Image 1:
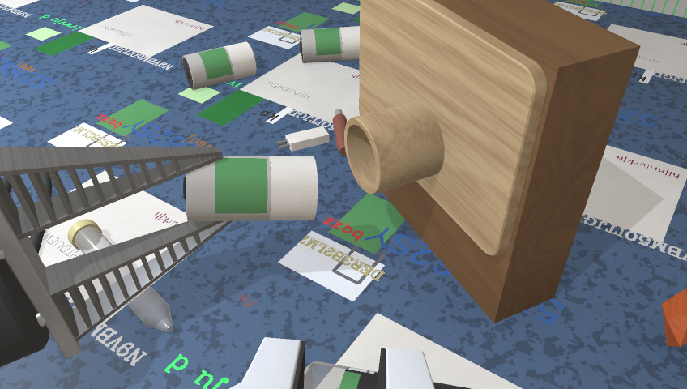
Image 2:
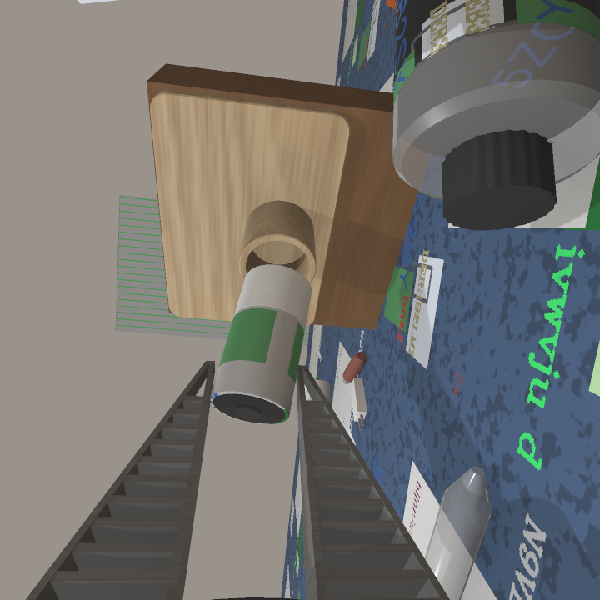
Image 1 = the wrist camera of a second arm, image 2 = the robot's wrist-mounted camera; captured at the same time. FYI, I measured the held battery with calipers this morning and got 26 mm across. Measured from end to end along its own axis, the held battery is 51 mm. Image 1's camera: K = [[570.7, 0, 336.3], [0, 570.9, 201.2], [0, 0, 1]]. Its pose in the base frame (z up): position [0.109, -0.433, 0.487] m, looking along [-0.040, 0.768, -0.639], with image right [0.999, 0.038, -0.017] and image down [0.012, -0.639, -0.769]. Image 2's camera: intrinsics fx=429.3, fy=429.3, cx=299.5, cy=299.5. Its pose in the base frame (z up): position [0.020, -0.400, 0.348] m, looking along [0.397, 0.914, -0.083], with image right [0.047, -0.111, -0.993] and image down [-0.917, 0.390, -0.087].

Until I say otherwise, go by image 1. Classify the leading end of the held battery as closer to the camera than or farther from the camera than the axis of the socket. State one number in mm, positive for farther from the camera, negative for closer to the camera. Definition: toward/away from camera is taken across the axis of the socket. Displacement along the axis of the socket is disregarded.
-8
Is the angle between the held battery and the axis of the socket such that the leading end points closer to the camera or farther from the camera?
Closer
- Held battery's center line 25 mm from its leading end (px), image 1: (251, 188)
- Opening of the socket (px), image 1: (361, 156)
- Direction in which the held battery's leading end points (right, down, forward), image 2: [0.16, -0.81, 0.57]
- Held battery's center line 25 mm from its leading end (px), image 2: (265, 342)
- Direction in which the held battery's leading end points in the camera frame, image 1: [0.98, 0.00, 0.19]
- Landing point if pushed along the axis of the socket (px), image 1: (372, 170)
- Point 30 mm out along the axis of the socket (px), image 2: (275, 311)
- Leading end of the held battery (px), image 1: (313, 188)
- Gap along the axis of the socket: 27 mm
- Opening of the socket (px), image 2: (277, 268)
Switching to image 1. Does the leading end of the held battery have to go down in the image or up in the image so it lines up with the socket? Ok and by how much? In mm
7 mm up
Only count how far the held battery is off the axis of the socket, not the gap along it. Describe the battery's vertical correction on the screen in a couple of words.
Move it up
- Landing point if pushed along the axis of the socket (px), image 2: (280, 247)
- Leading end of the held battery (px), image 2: (278, 285)
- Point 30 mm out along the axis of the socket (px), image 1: (297, 175)
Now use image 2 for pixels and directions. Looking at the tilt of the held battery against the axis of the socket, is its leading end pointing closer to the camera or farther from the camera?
Closer
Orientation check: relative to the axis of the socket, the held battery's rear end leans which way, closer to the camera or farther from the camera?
Farther
